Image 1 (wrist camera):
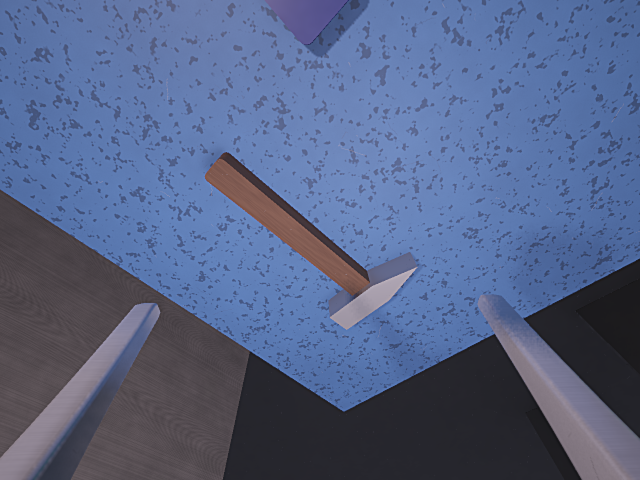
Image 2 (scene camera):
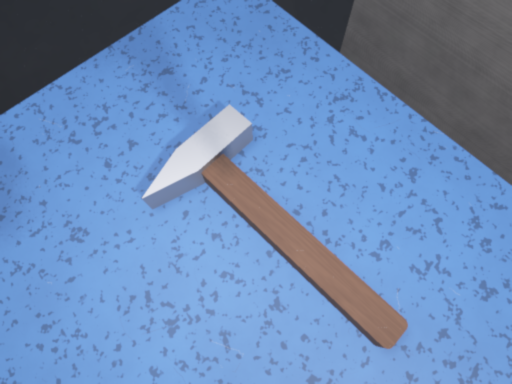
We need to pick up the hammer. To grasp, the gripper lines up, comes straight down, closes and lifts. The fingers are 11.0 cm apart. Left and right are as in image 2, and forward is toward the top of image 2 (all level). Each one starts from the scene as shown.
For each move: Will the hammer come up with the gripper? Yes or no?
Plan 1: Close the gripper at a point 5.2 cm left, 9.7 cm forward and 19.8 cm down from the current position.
No
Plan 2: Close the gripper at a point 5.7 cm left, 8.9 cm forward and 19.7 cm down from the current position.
No
